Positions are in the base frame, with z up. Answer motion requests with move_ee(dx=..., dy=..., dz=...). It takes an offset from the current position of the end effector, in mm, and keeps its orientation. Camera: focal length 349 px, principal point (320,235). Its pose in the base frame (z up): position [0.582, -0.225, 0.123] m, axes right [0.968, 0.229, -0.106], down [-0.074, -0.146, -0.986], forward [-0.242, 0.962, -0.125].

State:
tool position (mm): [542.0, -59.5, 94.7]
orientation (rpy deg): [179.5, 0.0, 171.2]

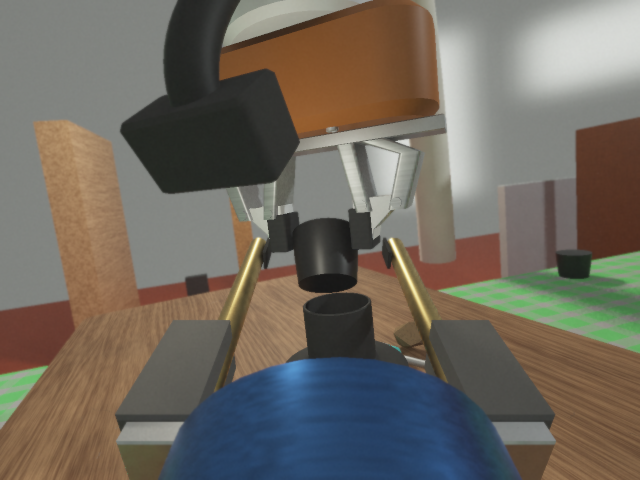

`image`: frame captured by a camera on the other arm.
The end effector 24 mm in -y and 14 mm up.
move_ee(dx=0.0, dy=-24.0, dz=14.0)
